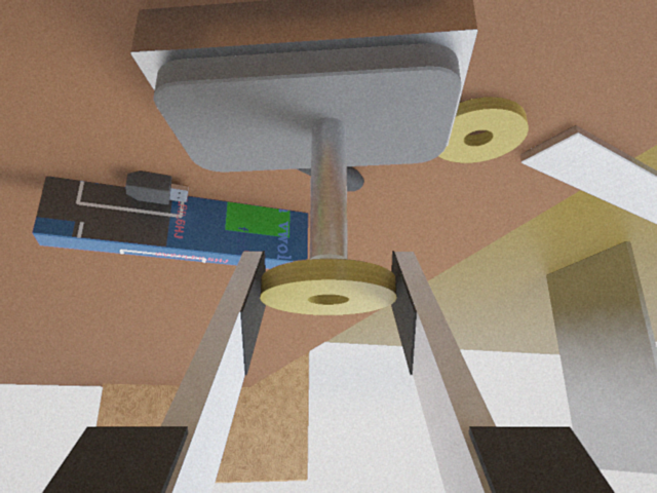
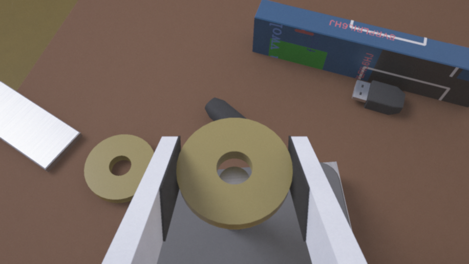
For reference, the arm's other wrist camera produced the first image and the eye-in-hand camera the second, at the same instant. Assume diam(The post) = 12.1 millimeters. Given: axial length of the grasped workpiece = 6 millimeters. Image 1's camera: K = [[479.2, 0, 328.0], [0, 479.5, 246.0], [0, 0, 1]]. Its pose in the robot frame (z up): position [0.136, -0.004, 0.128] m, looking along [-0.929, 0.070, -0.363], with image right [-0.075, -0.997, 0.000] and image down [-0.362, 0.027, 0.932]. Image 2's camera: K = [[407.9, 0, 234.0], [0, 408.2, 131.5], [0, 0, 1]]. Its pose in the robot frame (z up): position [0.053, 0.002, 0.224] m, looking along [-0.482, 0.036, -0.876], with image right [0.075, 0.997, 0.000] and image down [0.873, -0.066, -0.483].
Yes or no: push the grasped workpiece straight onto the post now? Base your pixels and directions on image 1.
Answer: Yes. It's lined up and straight, so guide it straight on.
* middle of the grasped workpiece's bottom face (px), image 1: [328, 280]
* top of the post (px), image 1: [328, 260]
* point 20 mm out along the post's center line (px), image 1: [328, 323]
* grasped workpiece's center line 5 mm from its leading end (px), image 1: [328, 295]
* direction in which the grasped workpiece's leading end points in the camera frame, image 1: [0.00, -0.93, 0.36]
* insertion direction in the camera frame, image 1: [0.00, -0.93, 0.36]
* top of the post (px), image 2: [234, 180]
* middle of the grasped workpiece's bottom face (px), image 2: [234, 174]
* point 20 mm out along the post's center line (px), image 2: [234, 158]
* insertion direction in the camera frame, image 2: [0.00, 0.48, 0.88]
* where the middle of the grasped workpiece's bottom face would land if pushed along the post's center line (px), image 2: [234, 180]
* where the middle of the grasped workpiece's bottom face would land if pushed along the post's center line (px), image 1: [328, 261]
